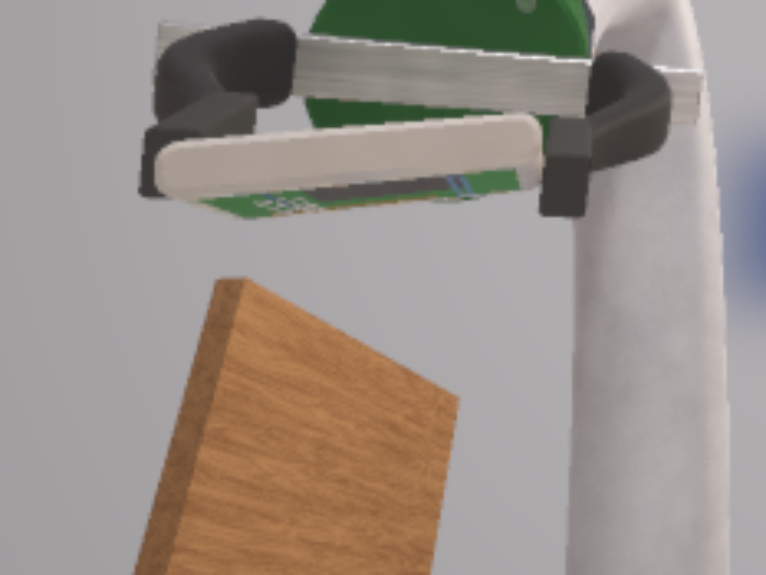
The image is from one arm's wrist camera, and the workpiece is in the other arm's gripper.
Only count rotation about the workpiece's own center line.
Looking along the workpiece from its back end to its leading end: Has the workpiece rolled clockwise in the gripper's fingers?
Yes
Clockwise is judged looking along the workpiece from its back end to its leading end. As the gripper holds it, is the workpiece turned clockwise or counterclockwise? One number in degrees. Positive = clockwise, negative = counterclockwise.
10
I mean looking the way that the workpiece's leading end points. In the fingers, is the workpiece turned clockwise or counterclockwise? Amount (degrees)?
10 deg clockwise
